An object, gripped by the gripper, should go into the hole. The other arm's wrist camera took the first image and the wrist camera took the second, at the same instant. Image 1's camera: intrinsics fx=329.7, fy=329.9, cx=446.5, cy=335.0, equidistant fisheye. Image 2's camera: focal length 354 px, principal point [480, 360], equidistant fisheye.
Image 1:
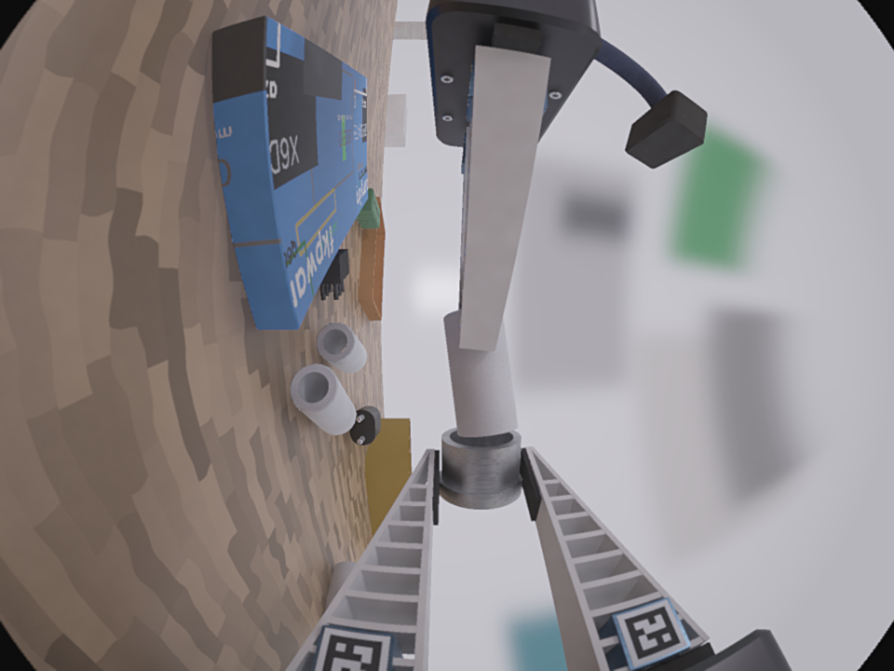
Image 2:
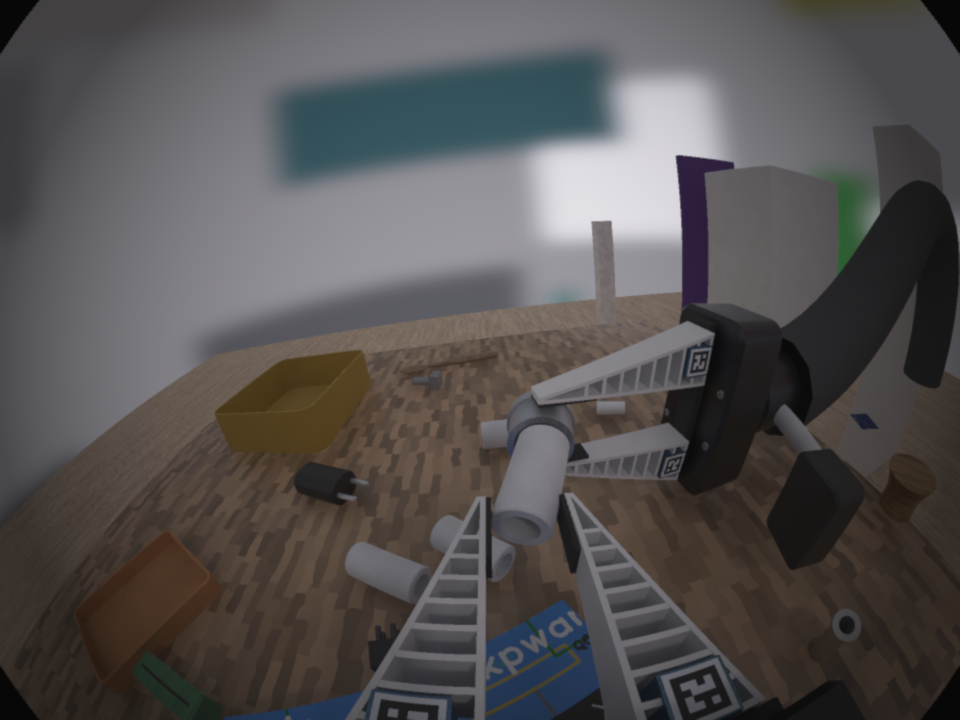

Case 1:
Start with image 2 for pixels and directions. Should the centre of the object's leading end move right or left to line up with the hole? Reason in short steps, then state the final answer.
Tip at [543, 445], hole at [540, 445]
Gap along the axis ≈ 2.6 mm
Pushed straight in, it lands at [543, 441]
Its miss has a component of 2.8 px right
Scale that way ≈ 2.13 px/mm
Offset = 2.8 / 2.13 = 1.3 mm
Final answer: left
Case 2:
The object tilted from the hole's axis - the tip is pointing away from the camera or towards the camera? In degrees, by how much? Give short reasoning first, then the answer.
If it were straight, the object would be seen about 36° from end-on
It's seen about 43° from end-on
Its tail end leans 43 - 36 = 7° away from the camera, so its tip points towards the camera
Final answer: 7° towards
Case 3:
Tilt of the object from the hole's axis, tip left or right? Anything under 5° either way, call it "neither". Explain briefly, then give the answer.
Tip at [543, 445]
30 mm back along its center line: [530, 494]
If it were straight, that would be at [543, 489]
The difference has a component of 13.0 px left
At about 2.54 px/mm, that's 13.0 / 2.54 = 5.1 mm
Its tail end leans asin(5.1 / 30) = 10° that way, so its tip points right
Final answer: right
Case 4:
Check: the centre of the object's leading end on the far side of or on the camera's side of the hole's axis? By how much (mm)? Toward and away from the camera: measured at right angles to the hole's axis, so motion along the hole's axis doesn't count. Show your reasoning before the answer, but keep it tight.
Image 2: tip at [543, 445], hole at [540, 445]
Image 1: tip at [487, 430], hole at [481, 436]
Let g be the gap along the axis, d the offset away from image 2's camera, and s the offset to the right in image 2
s ≈ 1.3 mm
In image 2 it looks -0.3 mm out along the axis: 0.59 g + 0.81 d - 0.01 s = -0.3
In image 1 it looks 2.2 mm out along the axis: 0.95 g - 0.05 d - 0.31 s = 2.2
Solving: g = 2.6 mm, d = -2.3 mm
Final answer: 2.3 mm to the camera's side
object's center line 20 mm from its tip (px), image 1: [481, 380]
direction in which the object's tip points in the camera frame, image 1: [0.12, 0.98, -0.15]
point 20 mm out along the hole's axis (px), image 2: [540, 473]
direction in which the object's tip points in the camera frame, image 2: [0.30, -0.48, 0.83]
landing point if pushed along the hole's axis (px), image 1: [487, 436]
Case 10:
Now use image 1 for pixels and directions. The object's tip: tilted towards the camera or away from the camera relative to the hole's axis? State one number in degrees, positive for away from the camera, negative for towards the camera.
-9
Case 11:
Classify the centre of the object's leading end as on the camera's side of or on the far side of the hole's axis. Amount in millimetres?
0.9 mm to the camera's side
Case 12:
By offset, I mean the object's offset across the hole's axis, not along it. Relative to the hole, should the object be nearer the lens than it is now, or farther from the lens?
Farther
